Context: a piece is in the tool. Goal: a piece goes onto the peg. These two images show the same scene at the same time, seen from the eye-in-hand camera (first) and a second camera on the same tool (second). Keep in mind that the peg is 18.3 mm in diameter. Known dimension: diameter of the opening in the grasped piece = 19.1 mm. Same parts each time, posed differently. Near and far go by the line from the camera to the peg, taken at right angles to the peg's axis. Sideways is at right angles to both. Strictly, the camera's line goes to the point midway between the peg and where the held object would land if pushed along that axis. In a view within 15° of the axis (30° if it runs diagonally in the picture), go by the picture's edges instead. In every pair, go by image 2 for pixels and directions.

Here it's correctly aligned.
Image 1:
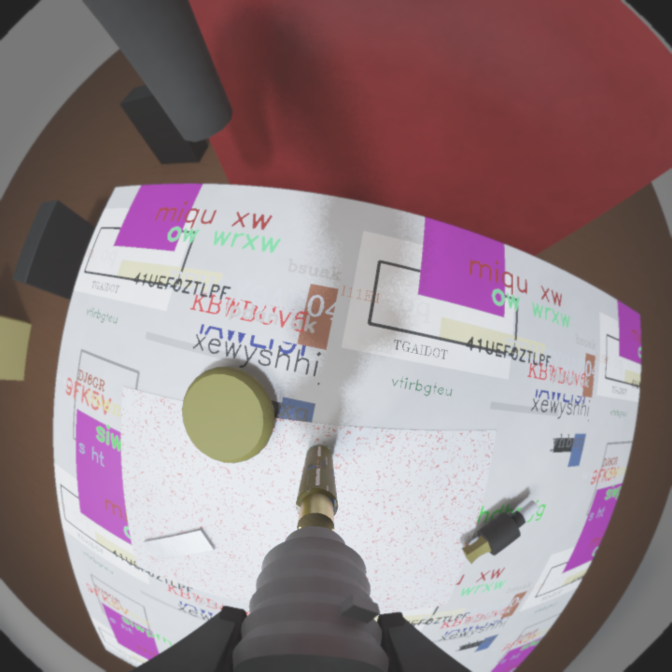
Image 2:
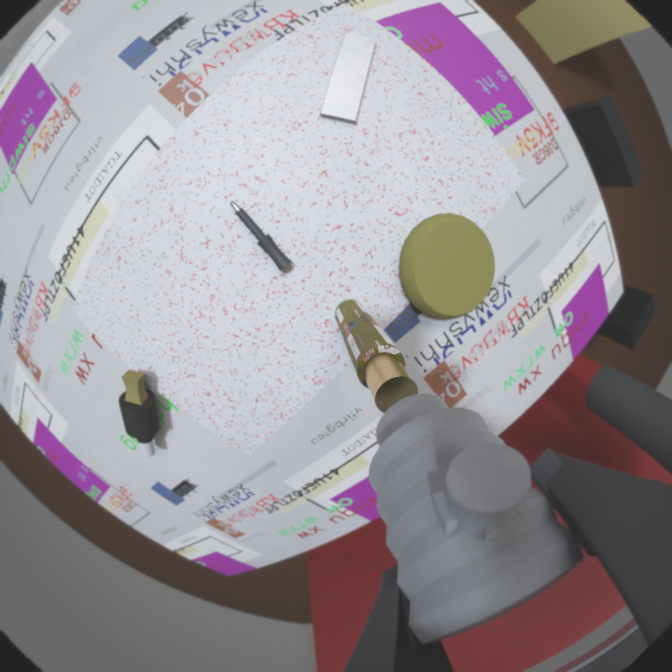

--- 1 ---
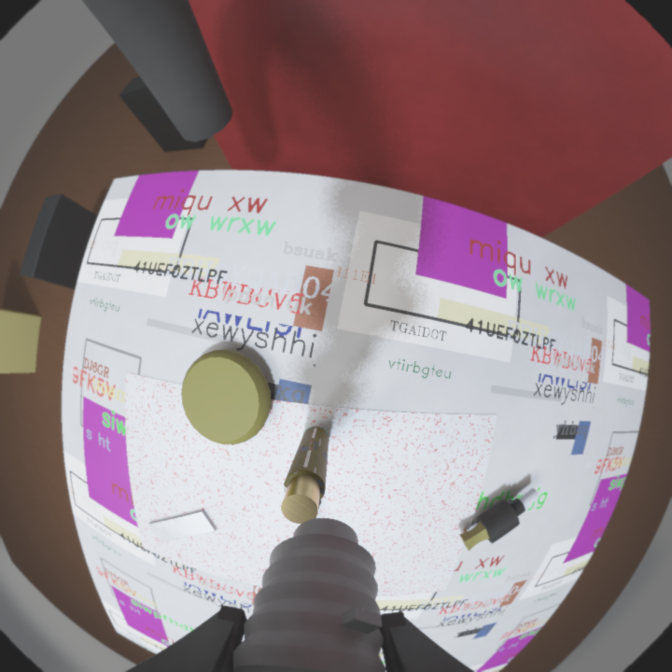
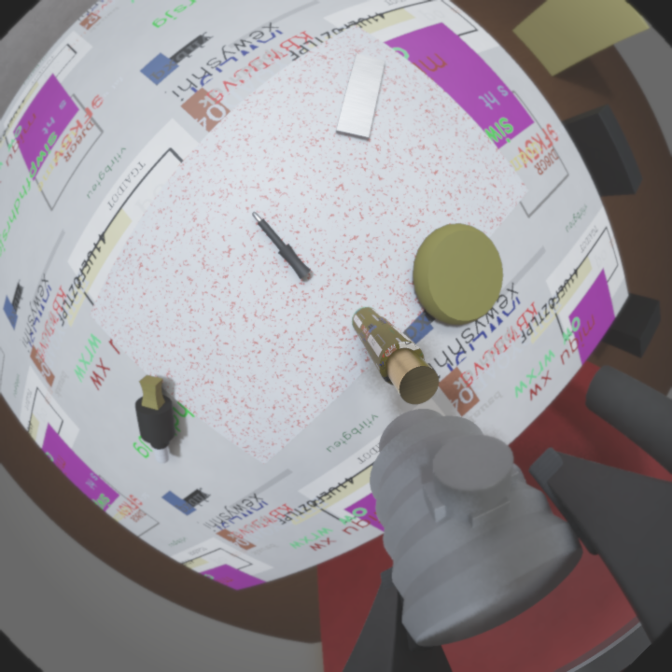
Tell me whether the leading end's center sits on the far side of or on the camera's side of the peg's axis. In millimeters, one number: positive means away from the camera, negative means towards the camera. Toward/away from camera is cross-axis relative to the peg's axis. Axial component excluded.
3.1
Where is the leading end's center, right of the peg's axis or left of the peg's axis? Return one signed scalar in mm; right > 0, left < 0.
-13.2
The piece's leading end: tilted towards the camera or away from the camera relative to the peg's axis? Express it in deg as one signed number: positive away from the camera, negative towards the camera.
5
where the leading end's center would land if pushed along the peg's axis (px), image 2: (397, 408)

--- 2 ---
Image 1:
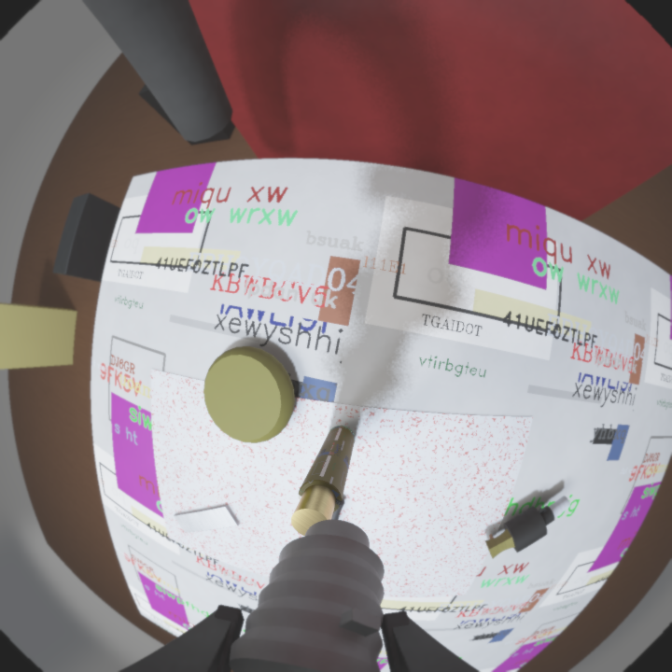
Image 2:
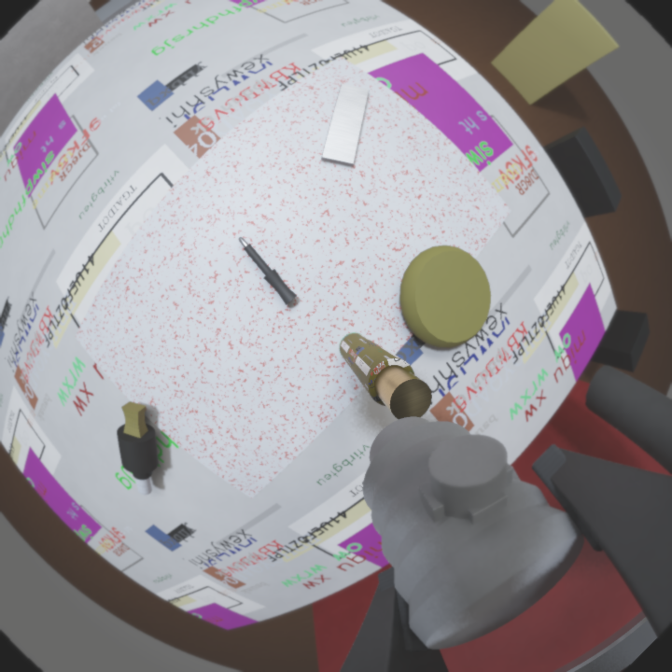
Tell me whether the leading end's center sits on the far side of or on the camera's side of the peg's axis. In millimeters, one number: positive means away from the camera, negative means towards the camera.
5.6
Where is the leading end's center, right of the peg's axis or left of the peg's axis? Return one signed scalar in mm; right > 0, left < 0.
-13.8
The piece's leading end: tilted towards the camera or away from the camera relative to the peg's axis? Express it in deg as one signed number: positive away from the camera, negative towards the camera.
0
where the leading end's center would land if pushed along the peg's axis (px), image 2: (392, 432)

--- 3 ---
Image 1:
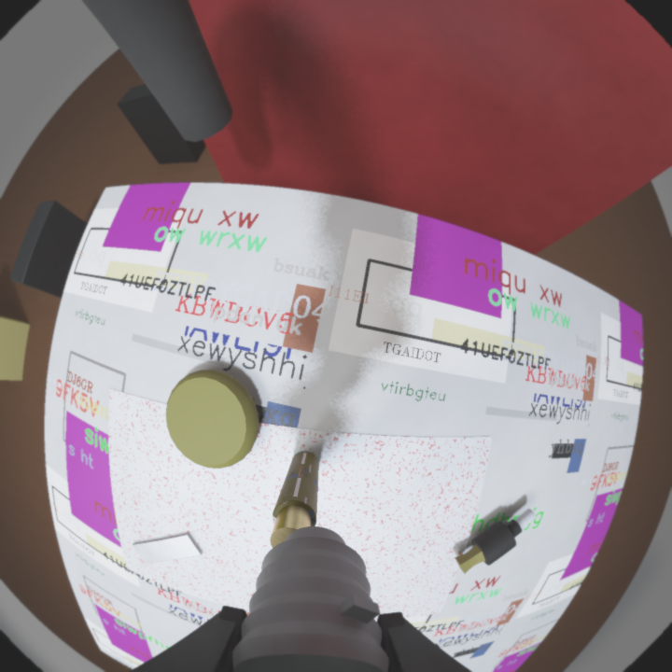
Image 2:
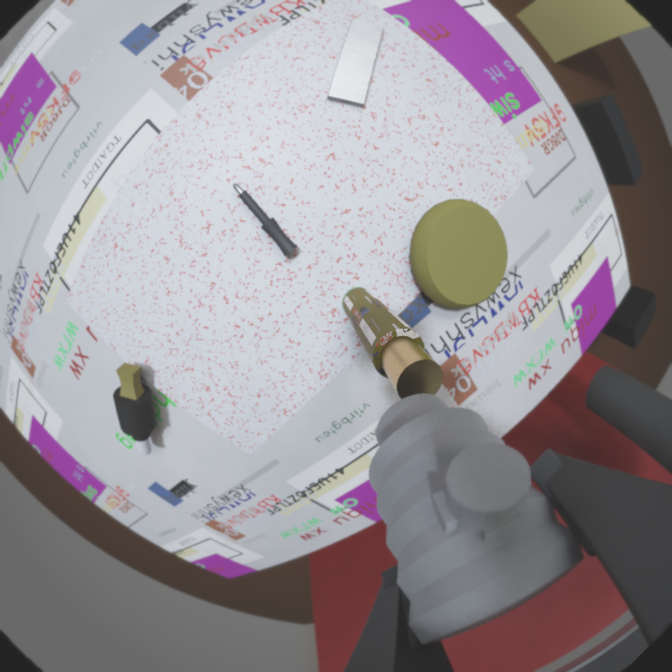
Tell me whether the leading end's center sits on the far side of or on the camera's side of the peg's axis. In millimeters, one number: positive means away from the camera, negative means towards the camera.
6.7
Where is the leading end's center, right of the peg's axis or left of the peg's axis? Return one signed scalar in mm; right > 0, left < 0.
-10.3
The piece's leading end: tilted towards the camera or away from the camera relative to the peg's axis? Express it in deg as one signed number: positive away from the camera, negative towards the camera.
0
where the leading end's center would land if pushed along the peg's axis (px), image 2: (404, 409)

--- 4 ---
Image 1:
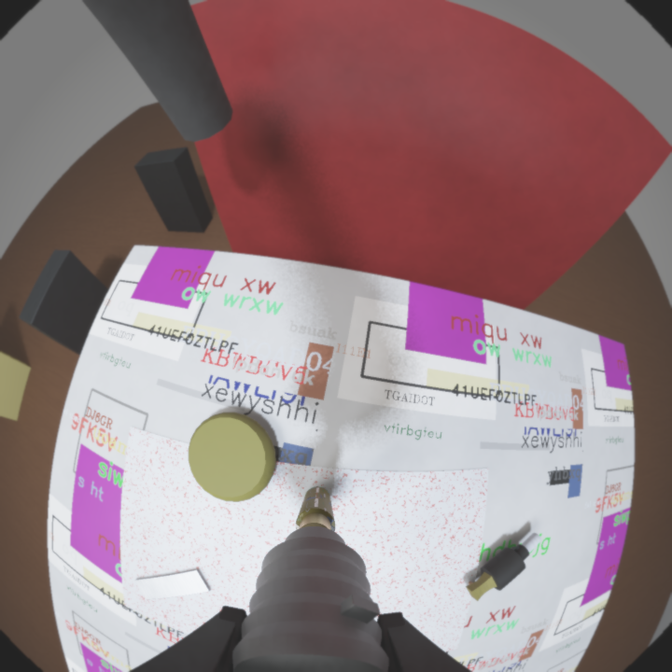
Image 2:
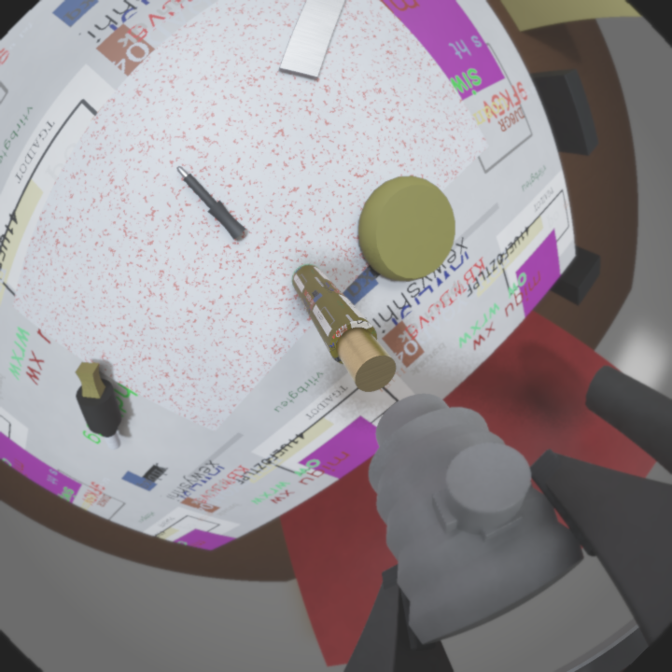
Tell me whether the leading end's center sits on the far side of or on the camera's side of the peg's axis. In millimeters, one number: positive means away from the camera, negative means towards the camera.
3.4
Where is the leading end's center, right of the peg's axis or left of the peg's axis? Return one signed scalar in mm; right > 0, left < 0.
0.2
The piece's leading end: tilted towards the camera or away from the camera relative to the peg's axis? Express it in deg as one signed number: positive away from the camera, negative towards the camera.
15
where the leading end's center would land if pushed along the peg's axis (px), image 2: (379, 378)

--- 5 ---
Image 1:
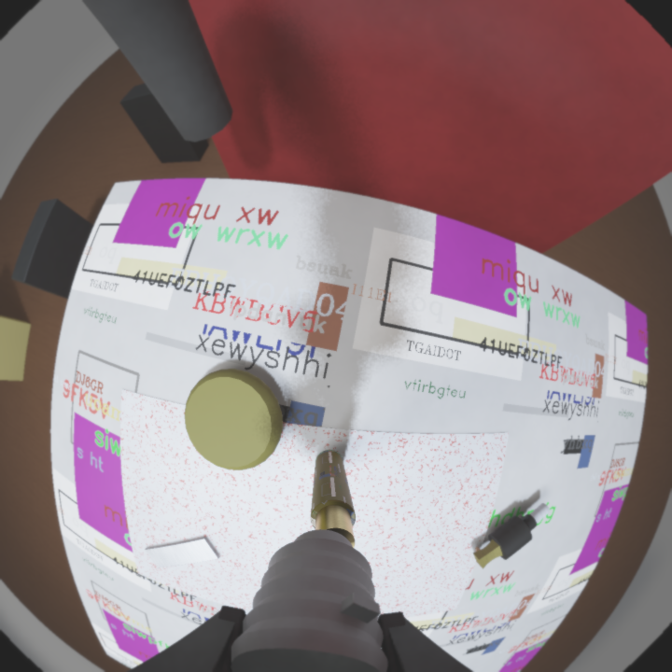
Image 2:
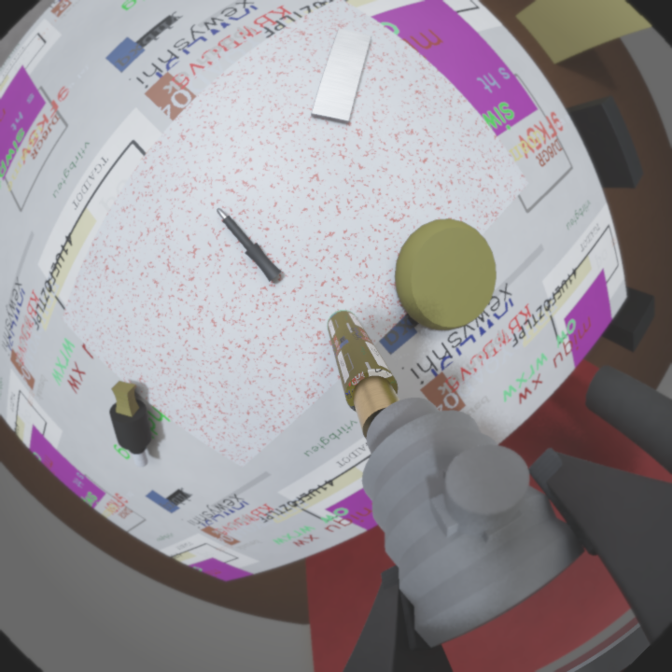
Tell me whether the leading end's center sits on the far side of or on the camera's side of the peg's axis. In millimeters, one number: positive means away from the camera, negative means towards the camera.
-2.6
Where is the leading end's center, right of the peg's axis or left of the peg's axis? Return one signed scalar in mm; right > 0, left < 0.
5.0
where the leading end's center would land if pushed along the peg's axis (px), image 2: (396, 416)
